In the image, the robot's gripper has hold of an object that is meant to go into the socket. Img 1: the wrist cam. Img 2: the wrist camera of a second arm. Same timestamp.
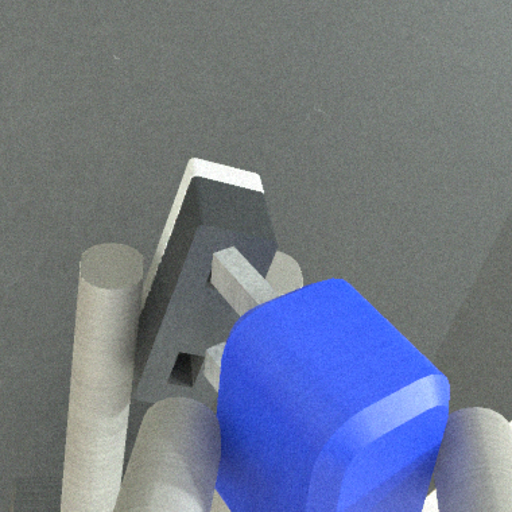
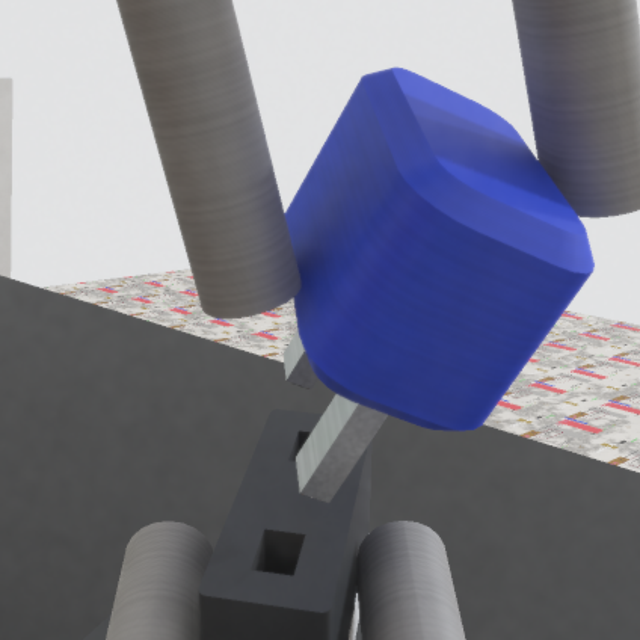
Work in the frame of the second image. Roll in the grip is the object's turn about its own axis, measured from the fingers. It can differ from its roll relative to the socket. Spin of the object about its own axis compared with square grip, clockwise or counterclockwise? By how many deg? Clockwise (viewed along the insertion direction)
Clockwise, 7°
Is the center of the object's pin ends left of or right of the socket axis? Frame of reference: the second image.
Right
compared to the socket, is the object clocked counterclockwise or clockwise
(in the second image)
counterclockwise
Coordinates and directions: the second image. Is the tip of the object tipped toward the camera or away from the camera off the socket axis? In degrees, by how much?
Away, 5°
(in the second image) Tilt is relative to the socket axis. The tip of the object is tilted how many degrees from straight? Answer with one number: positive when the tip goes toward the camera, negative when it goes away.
-5°
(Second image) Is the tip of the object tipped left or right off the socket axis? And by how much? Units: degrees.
Left, 27°
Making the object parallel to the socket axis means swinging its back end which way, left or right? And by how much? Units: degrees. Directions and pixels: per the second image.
Left, 27°
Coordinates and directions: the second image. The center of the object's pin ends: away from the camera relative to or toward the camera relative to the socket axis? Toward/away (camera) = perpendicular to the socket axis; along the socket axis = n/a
Away
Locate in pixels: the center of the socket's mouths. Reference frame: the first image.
(204, 322)
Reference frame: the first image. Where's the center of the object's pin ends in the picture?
(216, 311)
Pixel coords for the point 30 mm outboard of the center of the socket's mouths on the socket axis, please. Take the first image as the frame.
(219, 442)
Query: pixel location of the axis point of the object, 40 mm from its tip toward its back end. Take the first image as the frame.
(358, 479)
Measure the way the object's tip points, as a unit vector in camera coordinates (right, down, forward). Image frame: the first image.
[-0.60, -0.46, 0.66]
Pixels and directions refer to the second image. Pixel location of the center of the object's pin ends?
(302, 424)
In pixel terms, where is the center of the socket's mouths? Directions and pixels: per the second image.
(296, 495)
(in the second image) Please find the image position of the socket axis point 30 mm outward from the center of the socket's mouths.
(297, 283)
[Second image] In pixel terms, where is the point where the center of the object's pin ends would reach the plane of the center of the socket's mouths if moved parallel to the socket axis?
(302, 463)
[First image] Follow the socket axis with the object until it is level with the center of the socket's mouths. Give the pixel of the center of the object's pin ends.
(213, 290)
